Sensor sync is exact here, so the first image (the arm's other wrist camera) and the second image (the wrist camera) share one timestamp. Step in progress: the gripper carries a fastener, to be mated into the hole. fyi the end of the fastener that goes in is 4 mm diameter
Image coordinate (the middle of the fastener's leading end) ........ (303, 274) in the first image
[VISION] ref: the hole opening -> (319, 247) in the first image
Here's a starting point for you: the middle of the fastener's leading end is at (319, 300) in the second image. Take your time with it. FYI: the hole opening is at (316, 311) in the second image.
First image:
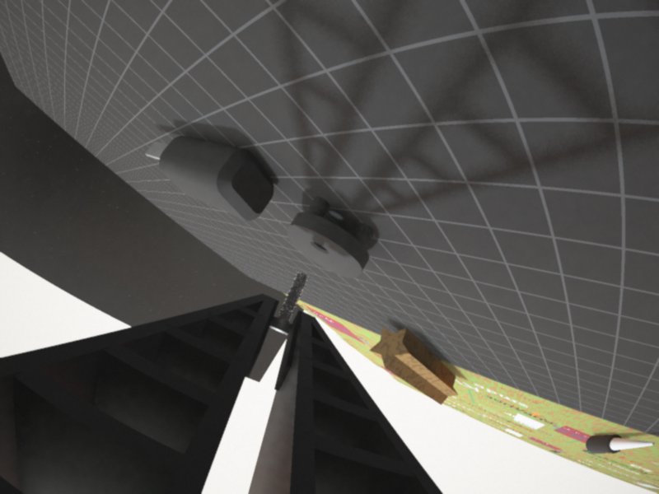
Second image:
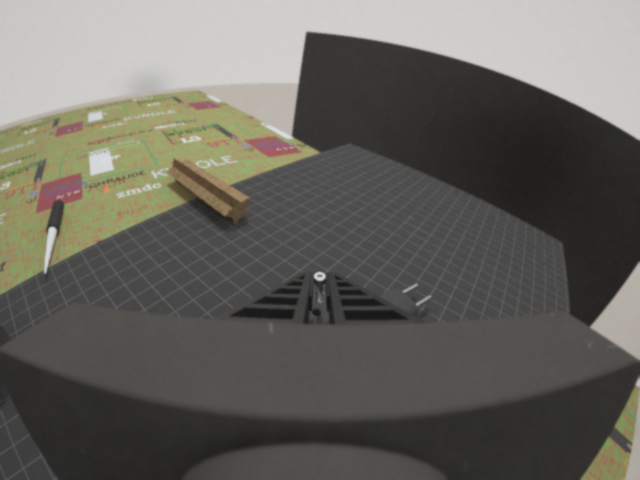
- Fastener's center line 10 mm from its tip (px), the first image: (289, 305)
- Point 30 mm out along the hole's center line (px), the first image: (266, 332)
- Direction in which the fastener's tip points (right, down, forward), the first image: [0.39, -0.88, 0.26]
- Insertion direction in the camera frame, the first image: [0.51, -0.82, 0.26]
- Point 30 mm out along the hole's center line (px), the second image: (325, 272)
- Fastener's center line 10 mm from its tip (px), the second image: (319, 287)
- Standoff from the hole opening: 10 mm
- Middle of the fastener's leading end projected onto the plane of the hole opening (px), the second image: (316, 312)
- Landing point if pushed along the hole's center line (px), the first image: (319, 247)
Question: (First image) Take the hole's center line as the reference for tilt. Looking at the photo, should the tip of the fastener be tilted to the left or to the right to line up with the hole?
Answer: To the right.
